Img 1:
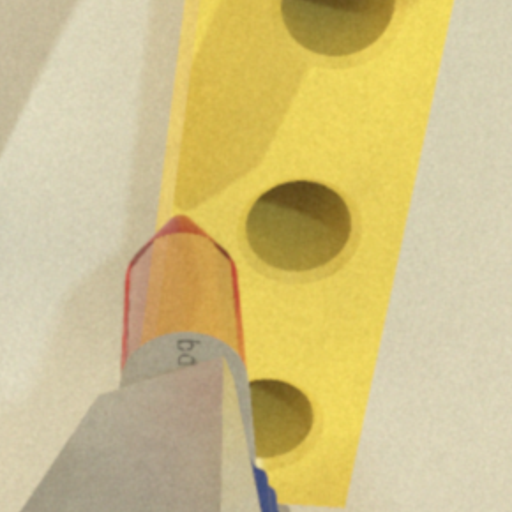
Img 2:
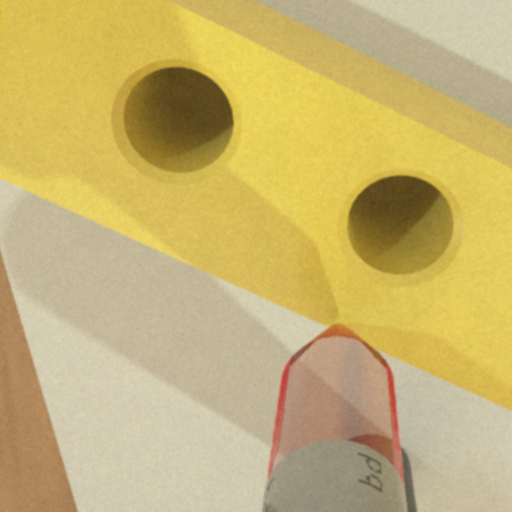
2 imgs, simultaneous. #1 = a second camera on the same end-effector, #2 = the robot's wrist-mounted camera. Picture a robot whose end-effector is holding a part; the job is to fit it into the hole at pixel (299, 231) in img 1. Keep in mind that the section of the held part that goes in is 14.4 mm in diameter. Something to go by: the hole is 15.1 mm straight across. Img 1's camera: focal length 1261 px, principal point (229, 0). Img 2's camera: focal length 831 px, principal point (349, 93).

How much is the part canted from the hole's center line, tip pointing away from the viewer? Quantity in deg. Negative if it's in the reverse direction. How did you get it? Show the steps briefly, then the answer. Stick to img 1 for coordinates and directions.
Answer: If it were straight, the part would be seen about 33° from end-on
It's seen about 33° from end-on
Its rear end leans 33 - 33 = 0°
Final answer: 0

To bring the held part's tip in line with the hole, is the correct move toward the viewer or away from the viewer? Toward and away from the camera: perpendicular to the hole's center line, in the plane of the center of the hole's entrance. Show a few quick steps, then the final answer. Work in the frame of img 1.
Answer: Img 1: tip at (180, 225), hole at (299, 231)
Img 2: tip at (338, 334), hole at (400, 229)
Let g be the gap along the axis, d the offset away from img 1's camera, and s the offset to the right in img 1
s ≈ -16.3 mm
In img 1 it looks -3.5 mm out along the axis: 0.55 g + 0.83 d + 0.07 s = -3.5
In img 2 it looks -10.8 mm across the axis (right is positive): 0.92 d + 0.39 s = -10.8
Solving: g = 3.0 mm, d = -4.8 mm
Final answer: Away

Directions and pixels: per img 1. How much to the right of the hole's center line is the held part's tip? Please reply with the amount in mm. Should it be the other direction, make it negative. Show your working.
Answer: Tip at (180, 225), hole at (299, 231)
Gap along the axis ≈ 3.0 mm
Pushed straight in, it lands at (180, 214)
Its miss has a component of 116.7 px to the left
Scale that way ≈ 7.18 px/mm
Offset = 116.7 / 7.18 = 16.3 mm
Final answer: -16.3
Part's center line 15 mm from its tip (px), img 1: (182, 291)
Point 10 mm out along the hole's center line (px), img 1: (306, 273)
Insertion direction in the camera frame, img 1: [-0.05, -0.38, 0.92]
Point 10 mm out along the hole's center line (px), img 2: (405, 260)
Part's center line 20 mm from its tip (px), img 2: (336, 423)
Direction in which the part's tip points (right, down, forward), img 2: [0.00, -0.24, 0.97]
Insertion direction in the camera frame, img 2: [0.00, -0.24, 0.97]
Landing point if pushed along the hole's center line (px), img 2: (339, 323)
